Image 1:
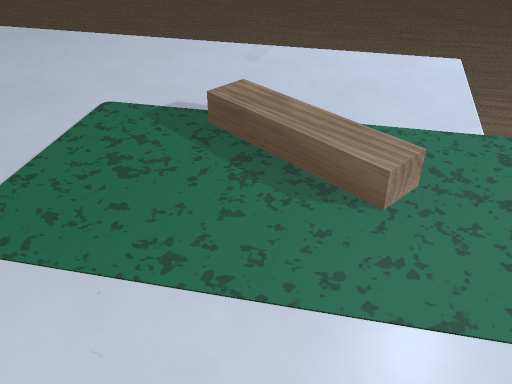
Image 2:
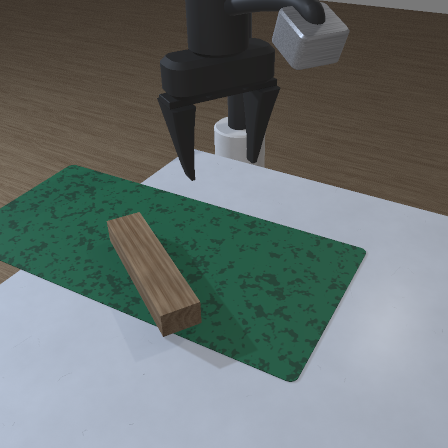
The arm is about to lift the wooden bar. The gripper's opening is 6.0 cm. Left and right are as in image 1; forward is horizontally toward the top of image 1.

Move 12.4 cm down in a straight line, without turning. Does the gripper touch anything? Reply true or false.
false
